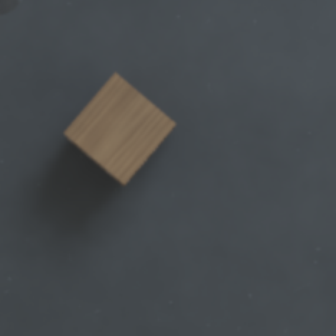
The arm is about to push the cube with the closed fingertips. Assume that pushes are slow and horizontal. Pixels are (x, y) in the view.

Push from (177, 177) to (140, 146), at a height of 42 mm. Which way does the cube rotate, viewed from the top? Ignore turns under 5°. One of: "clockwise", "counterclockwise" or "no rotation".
no rotation
